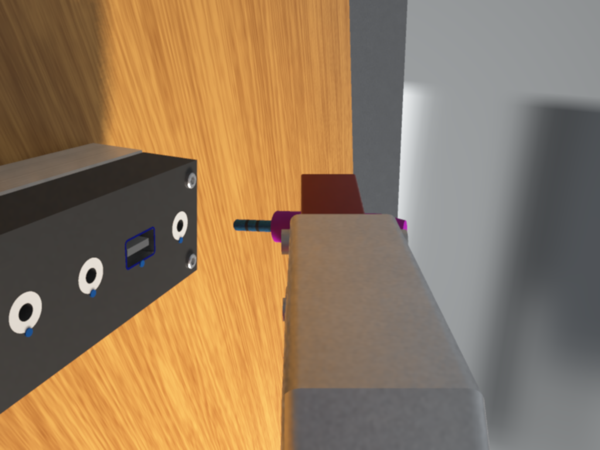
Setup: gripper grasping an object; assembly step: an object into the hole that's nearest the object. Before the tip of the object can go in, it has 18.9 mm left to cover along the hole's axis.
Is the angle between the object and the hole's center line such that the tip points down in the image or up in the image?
Down

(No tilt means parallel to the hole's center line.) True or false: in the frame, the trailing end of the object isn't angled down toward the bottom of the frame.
True
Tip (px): [235, 224]
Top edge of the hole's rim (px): [181, 219]
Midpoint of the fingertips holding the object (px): [327, 225]
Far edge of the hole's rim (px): [183, 226]
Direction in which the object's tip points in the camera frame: [-0.93, -0.03, 0.36]
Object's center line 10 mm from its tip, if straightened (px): [265, 230]
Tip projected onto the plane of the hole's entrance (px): [180, 215]
